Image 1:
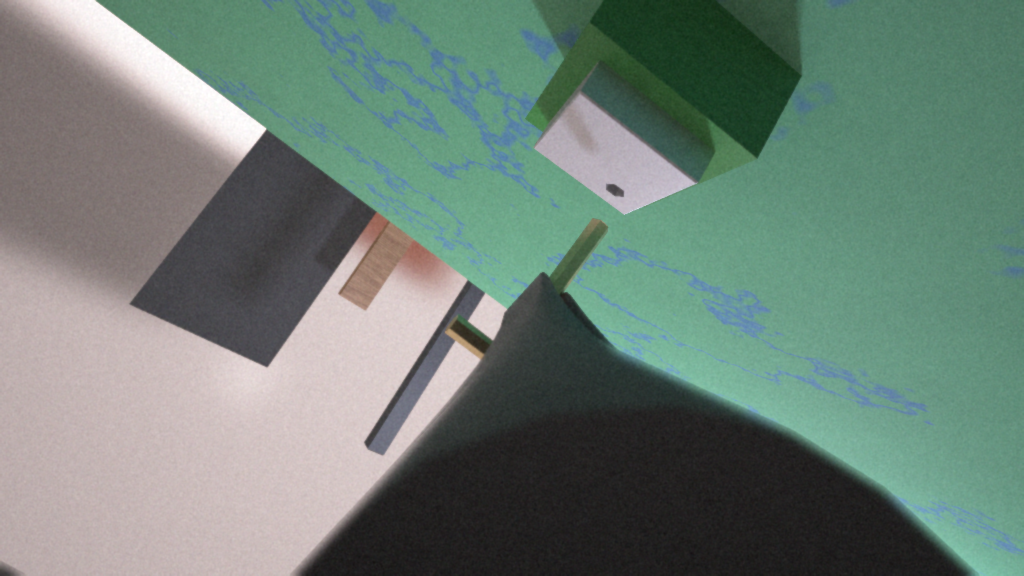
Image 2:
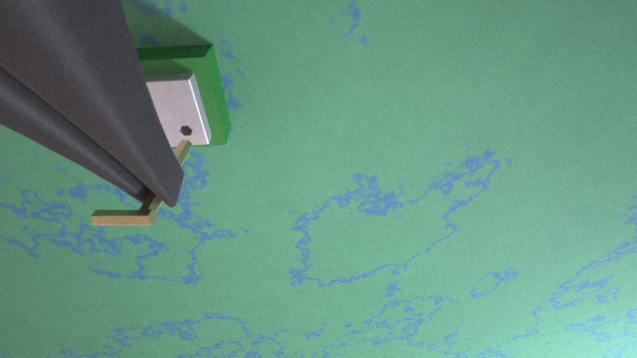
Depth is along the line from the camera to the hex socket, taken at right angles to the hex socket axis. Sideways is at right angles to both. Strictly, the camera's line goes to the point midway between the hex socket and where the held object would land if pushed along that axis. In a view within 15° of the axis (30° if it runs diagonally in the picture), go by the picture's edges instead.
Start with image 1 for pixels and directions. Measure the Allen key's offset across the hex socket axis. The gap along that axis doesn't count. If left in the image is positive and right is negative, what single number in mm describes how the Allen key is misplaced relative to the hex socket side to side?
-1.4 mm
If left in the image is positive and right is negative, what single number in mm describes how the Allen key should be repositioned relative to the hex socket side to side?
+1.4 mm
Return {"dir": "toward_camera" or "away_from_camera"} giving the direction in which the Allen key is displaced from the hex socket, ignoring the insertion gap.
{"dir": "away_from_camera"}
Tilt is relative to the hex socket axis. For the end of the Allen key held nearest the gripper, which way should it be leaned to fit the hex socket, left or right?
right
